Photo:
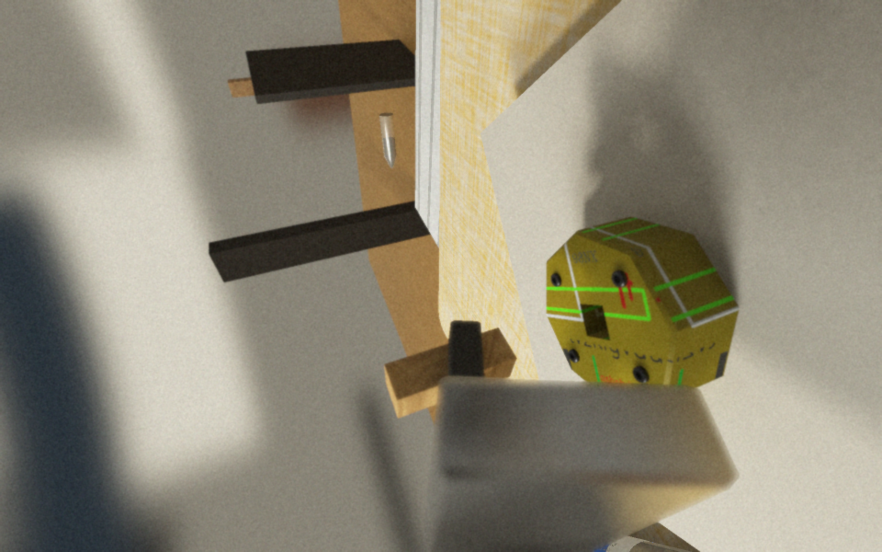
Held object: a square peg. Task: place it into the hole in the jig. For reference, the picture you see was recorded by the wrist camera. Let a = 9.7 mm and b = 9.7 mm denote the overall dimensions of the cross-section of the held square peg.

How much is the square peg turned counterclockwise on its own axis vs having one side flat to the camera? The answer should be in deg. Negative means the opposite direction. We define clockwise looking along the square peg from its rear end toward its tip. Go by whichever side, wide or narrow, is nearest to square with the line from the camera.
26
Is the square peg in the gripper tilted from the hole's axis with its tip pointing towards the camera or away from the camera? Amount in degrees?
0°
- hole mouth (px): (594, 321)
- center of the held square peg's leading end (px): (504, 352)
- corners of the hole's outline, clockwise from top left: (579, 303), (602, 305), (610, 340), (586, 336)
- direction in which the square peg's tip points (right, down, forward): [0.92, -0.25, 0.29]
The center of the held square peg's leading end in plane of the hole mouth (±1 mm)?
no
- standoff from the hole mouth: 29.1 mm
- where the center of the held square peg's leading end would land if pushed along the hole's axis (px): (594, 321)
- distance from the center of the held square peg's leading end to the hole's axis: 0.1 mm
